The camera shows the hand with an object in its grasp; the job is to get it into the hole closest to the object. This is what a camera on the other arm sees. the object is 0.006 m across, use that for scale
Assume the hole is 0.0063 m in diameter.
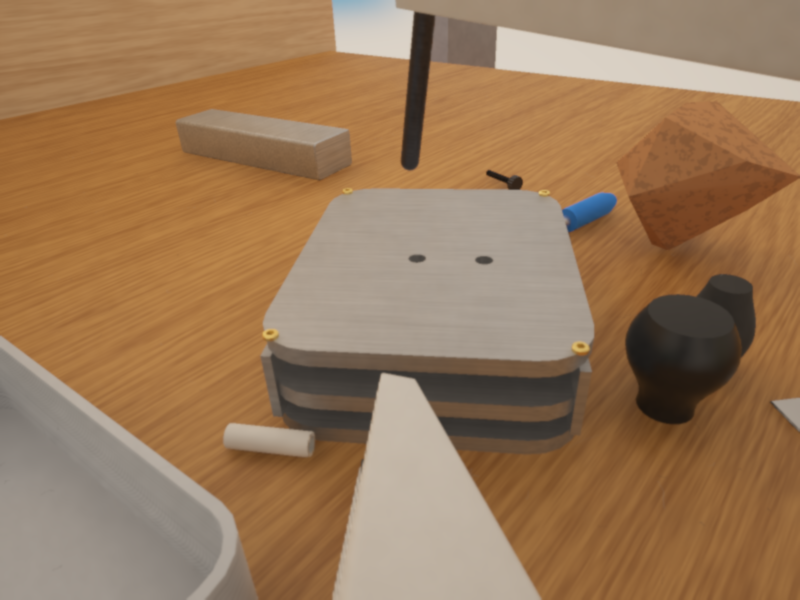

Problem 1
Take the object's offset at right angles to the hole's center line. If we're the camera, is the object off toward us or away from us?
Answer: toward us
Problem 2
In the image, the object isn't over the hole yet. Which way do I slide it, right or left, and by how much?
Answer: Right, 2 mm
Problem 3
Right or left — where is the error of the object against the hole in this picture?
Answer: Left
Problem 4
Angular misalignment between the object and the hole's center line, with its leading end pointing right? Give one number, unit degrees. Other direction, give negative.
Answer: -6.8
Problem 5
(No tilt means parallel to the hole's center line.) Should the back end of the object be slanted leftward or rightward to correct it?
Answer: It should be slanted leftward.
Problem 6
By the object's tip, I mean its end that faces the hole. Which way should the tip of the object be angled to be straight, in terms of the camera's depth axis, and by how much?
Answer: Toward the camera, 11.1°
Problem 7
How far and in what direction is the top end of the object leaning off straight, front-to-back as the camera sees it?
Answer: 11.1° toward the camera
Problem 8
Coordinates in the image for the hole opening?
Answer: (417, 258)
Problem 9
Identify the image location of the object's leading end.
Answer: (409, 169)
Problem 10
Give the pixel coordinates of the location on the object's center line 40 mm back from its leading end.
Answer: (422, 39)
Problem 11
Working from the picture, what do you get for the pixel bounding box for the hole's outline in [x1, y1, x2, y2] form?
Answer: [408, 254, 426, 262]
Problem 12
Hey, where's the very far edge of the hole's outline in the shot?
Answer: (417, 254)
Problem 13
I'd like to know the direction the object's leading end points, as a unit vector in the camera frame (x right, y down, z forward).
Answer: [-0.08, 0.72, 0.69]
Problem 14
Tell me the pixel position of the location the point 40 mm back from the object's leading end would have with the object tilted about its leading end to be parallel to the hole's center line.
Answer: (404, 31)
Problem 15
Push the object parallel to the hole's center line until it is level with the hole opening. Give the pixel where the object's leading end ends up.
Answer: (411, 260)
